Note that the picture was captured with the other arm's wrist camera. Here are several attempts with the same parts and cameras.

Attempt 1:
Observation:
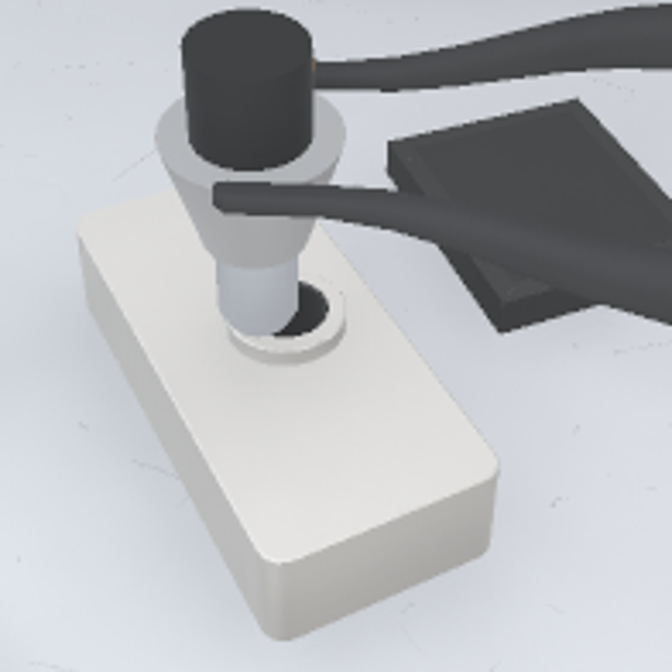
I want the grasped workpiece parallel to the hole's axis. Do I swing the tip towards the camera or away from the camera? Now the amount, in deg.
Towards, 2 deg
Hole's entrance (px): (286, 308)
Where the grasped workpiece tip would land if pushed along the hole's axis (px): (260, 345)
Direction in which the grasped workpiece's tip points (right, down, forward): [-0.07, 0.76, 0.65]

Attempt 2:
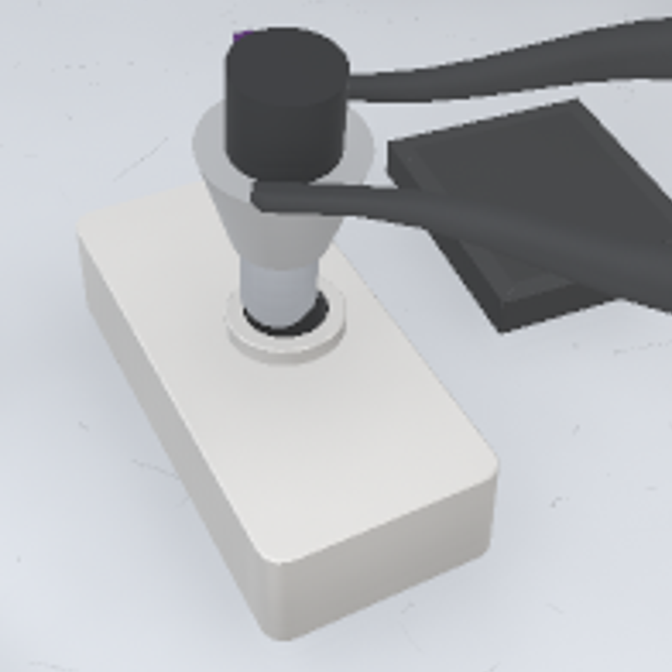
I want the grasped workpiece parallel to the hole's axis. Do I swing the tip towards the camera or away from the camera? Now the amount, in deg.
Towards, 6 deg
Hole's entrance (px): (286, 308)
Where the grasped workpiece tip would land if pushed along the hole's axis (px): (277, 308)
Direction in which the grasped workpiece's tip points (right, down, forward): [-0.13, 0.70, 0.70]

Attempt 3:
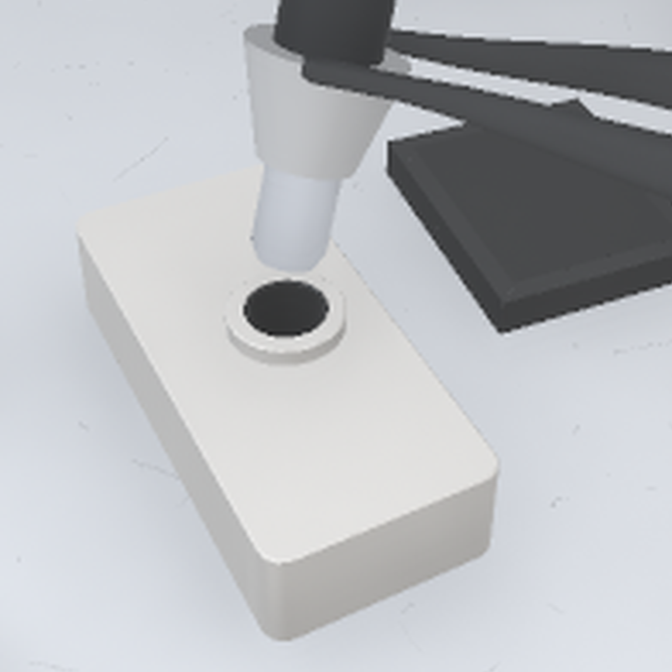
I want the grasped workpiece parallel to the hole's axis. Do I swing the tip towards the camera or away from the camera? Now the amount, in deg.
Away, 19 deg
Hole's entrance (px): (286, 308)
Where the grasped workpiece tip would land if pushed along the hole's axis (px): (286, 296)
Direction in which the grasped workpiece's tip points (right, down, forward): [-0.23, 0.92, 0.32]

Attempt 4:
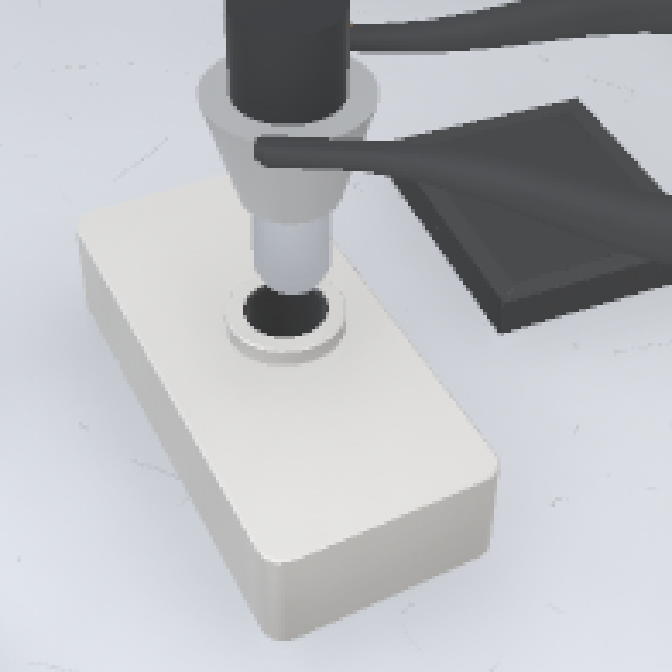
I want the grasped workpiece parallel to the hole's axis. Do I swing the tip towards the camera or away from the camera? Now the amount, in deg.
0 deg
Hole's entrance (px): (286, 308)
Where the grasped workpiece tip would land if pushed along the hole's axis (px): (293, 305)
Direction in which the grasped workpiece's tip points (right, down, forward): [-0.07, 0.78, 0.63]
